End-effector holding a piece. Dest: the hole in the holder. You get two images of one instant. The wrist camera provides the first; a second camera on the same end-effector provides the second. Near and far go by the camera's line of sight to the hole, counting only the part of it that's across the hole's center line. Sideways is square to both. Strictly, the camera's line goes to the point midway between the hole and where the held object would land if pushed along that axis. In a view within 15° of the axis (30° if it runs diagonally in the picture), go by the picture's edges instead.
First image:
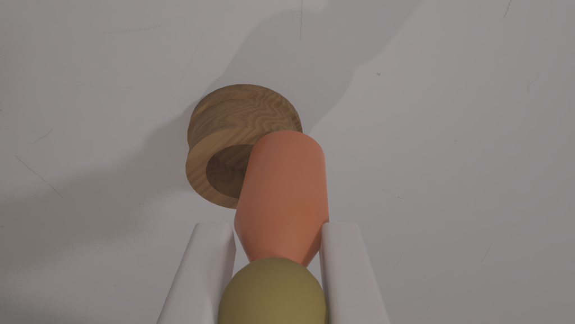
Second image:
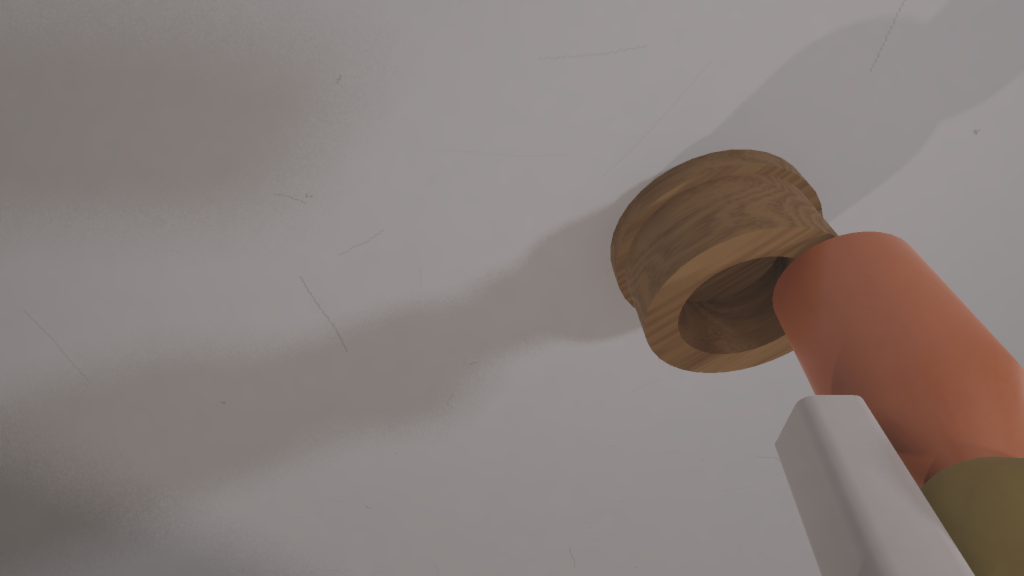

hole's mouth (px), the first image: x=245, y=174
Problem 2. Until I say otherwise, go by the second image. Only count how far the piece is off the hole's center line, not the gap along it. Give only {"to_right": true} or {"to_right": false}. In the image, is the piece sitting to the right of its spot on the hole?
{"to_right": true}
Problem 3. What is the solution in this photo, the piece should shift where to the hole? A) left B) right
A
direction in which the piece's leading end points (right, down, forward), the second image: [0.06, -0.63, 0.78]
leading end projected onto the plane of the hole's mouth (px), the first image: x=287, y=155
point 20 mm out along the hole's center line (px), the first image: x=245, y=220
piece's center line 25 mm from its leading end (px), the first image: x=282, y=218
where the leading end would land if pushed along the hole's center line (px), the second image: x=834, y=276
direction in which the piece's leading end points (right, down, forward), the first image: [0.06, -0.63, 0.78]
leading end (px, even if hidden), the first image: x=287, y=160
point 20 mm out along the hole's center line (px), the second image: x=793, y=392
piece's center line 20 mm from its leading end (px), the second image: x=895, y=364
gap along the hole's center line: 2.8 mm
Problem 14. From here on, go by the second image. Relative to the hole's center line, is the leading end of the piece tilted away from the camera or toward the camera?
away
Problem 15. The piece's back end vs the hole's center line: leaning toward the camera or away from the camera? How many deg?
toward, 9°
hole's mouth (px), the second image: x=747, y=309
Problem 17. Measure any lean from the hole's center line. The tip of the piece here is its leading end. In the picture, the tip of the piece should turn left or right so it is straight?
left
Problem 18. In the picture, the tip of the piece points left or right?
right
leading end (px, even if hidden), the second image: x=842, y=286
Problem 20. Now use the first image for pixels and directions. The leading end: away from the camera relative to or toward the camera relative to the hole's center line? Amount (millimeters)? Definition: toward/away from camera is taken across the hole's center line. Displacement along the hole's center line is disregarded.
toward, 8.2 mm
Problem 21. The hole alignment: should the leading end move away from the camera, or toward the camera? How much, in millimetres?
away, 8.2 mm
